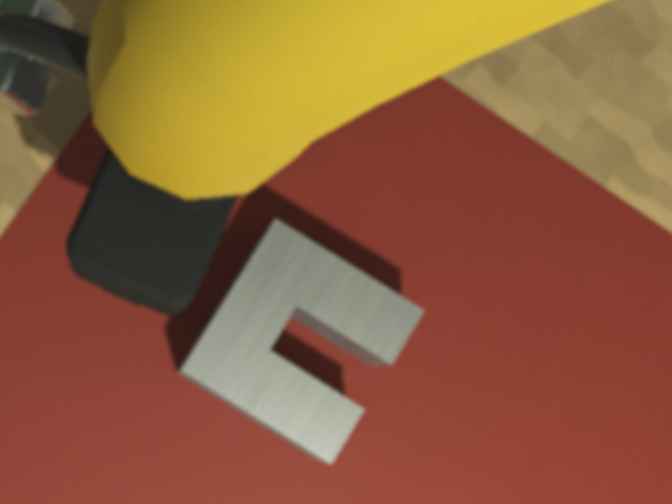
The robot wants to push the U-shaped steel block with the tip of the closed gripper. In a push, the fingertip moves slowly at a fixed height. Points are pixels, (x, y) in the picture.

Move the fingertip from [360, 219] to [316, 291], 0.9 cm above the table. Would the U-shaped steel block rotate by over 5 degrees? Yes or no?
No
